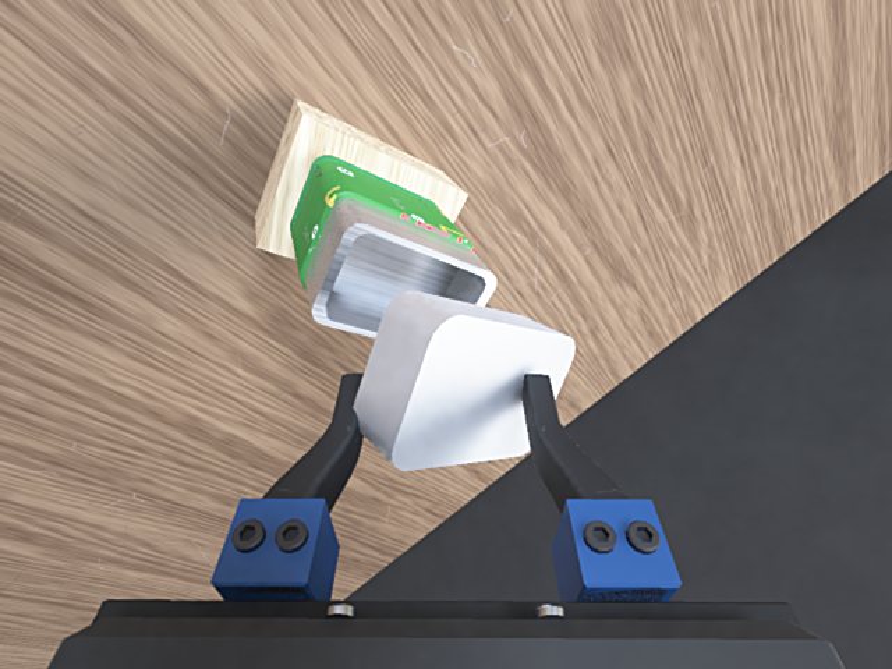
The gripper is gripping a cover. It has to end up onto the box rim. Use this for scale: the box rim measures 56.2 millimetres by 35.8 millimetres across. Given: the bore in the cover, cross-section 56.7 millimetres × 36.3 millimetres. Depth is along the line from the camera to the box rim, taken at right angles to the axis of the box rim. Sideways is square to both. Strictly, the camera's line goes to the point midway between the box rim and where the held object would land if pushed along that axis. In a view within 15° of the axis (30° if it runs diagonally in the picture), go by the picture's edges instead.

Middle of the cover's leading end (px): (450, 368)
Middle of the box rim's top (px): (409, 297)
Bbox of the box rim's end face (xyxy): [306, 218, 501, 358]
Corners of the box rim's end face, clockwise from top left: (350, 218), (501, 277), (453, 358), (306, 320)
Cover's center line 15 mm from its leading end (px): (486, 391)
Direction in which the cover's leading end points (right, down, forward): [-0.64, -0.38, 0.67]
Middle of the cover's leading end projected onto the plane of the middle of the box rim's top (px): (421, 314)
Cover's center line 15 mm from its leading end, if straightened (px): (469, 402)

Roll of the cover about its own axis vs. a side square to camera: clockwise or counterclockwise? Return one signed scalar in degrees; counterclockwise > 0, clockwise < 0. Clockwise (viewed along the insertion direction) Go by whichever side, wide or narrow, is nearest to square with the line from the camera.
19

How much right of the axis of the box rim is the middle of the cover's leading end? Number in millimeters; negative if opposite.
0.9

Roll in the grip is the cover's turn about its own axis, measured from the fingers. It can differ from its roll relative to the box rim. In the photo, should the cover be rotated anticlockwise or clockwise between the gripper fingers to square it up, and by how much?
It should be rotated 25° anticlockwise between the fingers.

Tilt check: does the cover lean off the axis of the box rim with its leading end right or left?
Left

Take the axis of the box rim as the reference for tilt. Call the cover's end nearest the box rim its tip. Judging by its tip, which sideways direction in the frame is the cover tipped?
Left

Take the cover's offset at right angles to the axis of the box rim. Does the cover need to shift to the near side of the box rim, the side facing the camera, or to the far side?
near

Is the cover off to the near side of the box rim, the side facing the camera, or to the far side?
far
